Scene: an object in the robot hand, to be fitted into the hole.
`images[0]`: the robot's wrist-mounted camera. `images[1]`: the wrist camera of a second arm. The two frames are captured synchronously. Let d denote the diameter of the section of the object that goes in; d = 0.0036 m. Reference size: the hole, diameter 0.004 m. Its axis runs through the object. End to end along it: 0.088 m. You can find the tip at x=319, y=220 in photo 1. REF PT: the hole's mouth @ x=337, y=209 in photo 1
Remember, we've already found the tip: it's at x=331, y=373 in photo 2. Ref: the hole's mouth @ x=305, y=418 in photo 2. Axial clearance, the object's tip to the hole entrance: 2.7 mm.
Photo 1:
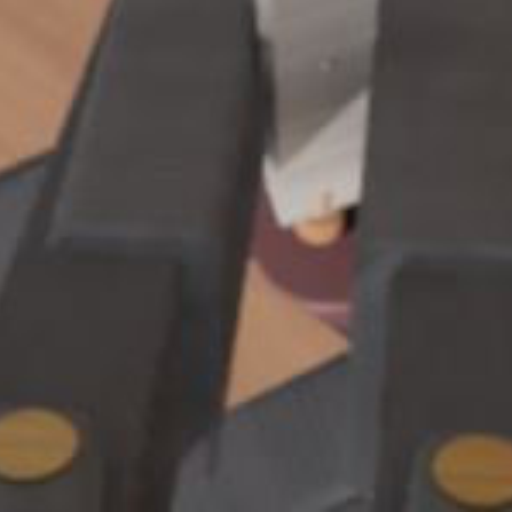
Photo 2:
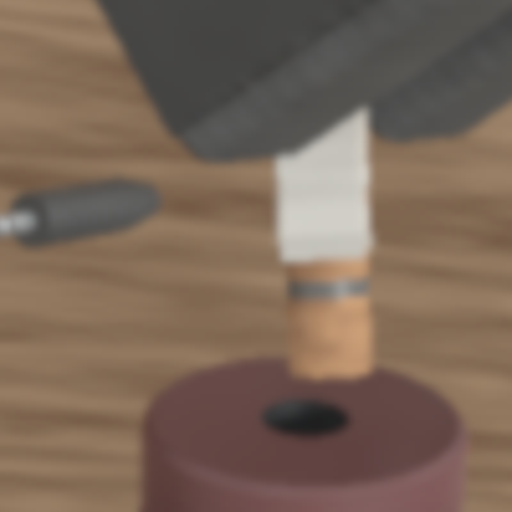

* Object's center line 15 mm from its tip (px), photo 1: x=318, y=126
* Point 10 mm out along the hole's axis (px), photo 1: x=300, y=177
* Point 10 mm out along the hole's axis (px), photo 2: x=314, y=207
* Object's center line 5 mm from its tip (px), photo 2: x=326, y=258
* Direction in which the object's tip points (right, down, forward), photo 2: [0.04, 1.00, -0.04]
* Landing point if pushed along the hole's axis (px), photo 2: x=328, y=430
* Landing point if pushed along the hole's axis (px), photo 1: x=329, y=228

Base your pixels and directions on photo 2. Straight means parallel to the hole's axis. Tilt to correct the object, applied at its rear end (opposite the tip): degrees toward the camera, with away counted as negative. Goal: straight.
18°

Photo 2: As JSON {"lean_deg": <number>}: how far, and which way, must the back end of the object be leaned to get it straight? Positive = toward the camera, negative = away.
{"lean_deg": 18}

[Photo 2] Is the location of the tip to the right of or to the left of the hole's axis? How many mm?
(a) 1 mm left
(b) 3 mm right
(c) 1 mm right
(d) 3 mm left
c

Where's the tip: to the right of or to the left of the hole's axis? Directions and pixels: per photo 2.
Right

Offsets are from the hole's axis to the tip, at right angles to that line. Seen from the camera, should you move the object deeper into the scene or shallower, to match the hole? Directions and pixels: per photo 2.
Deeper

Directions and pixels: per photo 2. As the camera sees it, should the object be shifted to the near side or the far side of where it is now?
the far side

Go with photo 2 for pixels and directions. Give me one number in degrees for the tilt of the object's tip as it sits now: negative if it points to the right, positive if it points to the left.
-5°
